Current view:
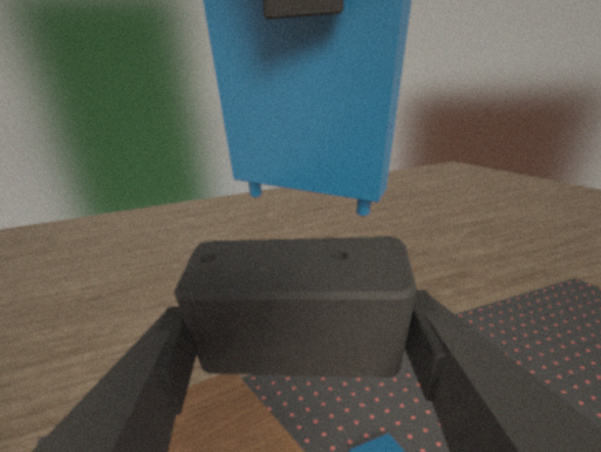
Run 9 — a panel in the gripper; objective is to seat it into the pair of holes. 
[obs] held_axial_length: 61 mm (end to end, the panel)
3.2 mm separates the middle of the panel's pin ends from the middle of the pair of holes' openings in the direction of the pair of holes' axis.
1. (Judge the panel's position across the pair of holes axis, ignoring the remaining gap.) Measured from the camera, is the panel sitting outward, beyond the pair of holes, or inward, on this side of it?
Outward
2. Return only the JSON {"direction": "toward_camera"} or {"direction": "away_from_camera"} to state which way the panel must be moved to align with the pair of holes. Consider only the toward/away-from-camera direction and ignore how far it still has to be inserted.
{"direction": "toward_camera"}
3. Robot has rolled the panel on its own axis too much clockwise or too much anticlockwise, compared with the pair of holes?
clockwise
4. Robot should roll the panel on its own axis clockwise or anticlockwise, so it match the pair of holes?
anticlockwise
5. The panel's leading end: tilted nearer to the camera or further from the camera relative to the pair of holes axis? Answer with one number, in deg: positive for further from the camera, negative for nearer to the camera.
2
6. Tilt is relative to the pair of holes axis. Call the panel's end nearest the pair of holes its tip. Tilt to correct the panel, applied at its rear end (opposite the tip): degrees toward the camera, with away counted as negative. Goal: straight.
-2°
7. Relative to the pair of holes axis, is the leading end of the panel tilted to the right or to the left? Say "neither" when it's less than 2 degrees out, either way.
neither
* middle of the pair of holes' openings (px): (272, 256)
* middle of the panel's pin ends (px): (306, 204)
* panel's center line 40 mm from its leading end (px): (302, 51)
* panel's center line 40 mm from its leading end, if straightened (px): (300, 50)
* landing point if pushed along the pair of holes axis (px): (307, 213)
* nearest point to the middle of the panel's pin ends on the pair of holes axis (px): (270, 247)
